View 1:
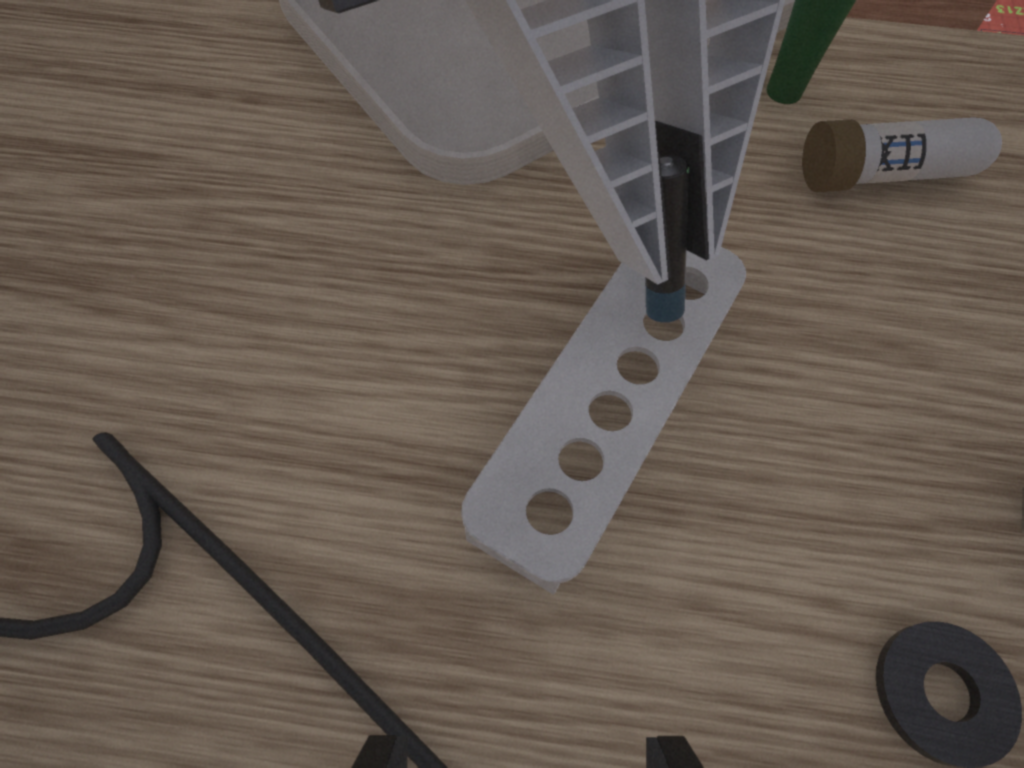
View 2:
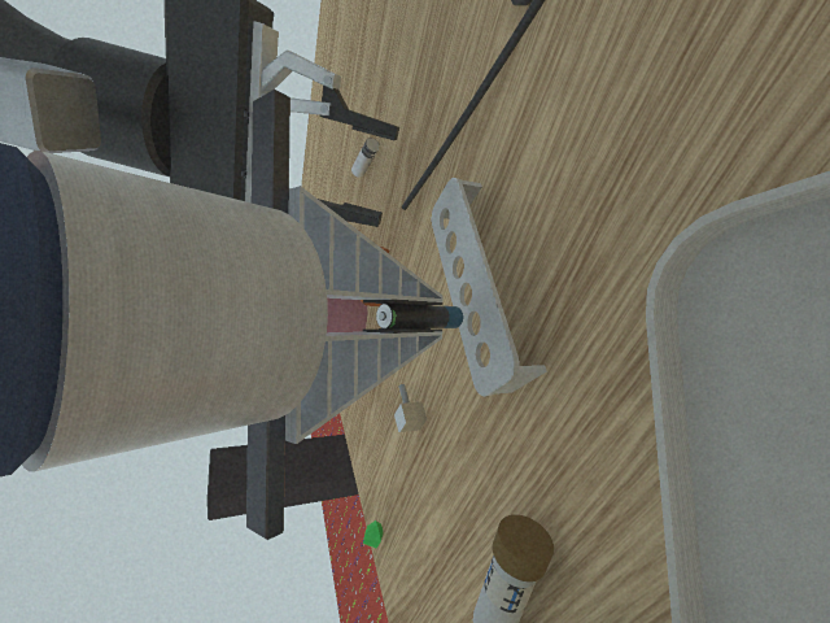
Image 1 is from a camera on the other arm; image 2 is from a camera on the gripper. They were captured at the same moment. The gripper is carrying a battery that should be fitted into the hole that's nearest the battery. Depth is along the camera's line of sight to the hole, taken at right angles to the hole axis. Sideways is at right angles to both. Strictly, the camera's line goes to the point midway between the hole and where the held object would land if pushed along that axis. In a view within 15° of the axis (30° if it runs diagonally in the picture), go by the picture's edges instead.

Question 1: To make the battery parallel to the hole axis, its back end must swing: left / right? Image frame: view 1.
Right

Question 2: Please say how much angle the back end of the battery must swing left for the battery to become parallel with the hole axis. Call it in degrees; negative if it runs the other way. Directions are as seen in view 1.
-15.8

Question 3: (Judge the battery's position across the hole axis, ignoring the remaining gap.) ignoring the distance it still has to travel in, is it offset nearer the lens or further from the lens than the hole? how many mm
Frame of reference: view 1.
nearer the lens, 2.8 mm

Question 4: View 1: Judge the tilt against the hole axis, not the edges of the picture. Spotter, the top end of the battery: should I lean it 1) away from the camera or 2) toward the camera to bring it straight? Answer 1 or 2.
2

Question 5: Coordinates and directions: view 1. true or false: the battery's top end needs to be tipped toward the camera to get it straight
true
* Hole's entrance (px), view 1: x=664, y=322
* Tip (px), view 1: x=665, y=311
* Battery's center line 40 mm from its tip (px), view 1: x=665, y=180
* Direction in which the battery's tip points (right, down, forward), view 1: [0.15, 0.69, 0.71]
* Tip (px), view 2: x=455, y=317
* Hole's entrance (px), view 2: x=473, y=323
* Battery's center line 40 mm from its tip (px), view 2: x=391, y=316
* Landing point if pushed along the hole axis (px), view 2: x=472, y=317
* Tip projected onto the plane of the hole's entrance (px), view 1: x=658, y=329
